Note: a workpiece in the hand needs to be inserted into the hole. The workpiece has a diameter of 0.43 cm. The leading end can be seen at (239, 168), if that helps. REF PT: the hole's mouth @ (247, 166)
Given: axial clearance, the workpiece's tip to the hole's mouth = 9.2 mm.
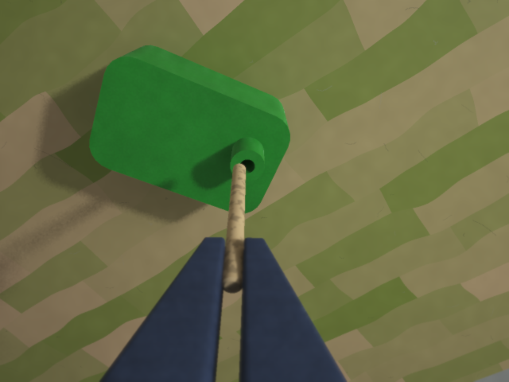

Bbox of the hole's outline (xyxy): [239, 159, 254, 173]

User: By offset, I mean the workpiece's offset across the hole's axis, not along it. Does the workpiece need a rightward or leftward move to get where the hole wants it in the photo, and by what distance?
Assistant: Rightward, 3 mm
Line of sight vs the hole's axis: 24 degrees

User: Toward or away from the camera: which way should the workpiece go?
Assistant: Away from the camera

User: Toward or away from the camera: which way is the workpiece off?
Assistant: Toward the camera

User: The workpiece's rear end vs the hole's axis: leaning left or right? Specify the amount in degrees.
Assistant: 0 degrees
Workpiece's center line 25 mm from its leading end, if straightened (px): (236, 206)
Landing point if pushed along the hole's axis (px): (240, 158)
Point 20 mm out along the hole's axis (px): (246, 192)
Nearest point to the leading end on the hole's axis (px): (247, 177)
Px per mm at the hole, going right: 2.8
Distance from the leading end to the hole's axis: 4 mm
